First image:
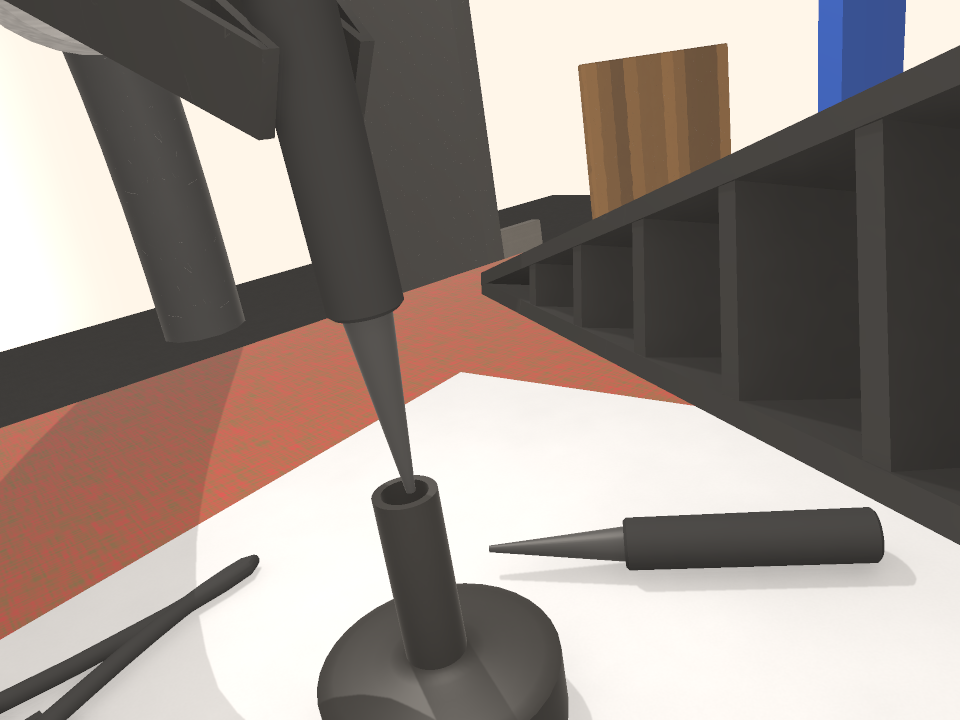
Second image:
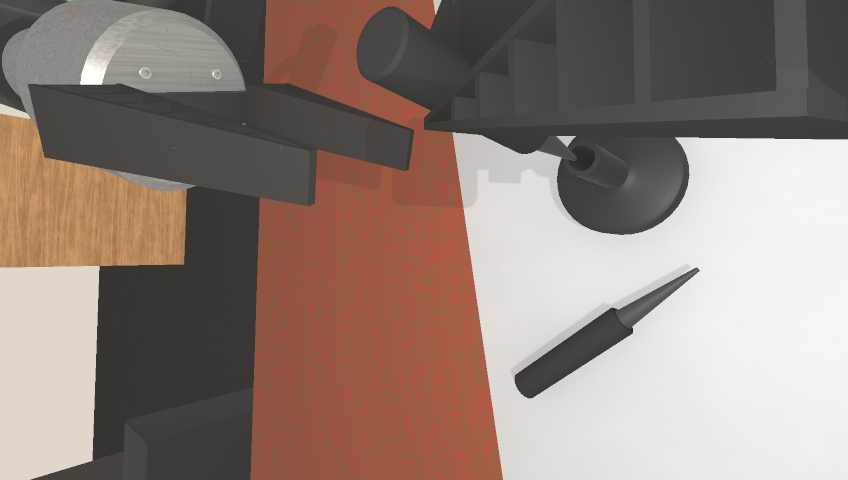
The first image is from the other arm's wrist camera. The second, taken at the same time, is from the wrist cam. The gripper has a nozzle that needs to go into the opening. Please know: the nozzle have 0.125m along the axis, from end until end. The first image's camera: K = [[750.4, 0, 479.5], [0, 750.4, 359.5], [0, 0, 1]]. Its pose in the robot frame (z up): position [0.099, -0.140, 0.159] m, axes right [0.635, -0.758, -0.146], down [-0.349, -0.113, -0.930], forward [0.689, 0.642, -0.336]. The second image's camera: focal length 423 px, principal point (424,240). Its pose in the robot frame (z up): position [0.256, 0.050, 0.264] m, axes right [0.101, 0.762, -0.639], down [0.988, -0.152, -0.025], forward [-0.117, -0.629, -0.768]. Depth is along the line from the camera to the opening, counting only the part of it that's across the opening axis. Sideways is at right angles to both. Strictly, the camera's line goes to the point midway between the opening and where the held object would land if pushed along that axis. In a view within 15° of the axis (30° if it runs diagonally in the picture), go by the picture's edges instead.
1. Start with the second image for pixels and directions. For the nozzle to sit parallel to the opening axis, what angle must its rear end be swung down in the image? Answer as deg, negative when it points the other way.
+2

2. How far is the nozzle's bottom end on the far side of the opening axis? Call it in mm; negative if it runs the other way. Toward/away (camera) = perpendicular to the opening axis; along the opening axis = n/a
+2.3

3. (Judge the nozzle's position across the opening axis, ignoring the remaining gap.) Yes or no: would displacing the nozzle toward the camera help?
Yes

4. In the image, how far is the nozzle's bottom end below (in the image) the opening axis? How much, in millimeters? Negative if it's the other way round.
+1.6

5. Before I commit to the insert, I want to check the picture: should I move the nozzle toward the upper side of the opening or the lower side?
Move it toward the upper side in the picture.

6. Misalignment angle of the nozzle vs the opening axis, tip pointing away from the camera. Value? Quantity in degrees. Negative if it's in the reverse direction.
-1

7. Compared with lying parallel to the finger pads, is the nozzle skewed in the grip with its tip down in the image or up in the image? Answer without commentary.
down
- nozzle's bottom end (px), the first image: (410,491)
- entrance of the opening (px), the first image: (404,491)
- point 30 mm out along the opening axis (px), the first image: (381,379)
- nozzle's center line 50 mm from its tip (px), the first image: (362,295)
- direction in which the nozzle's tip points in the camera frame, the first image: [0.18, 0.91, 0.36]
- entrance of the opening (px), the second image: (581,157)
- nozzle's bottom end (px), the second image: (574,158)
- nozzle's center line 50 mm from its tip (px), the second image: (525,129)
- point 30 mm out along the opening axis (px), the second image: (555,145)
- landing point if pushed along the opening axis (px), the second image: (575,159)
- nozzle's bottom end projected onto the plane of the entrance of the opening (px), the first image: (411,495)

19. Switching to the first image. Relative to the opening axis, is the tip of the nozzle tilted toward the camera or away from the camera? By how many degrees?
away, 1°
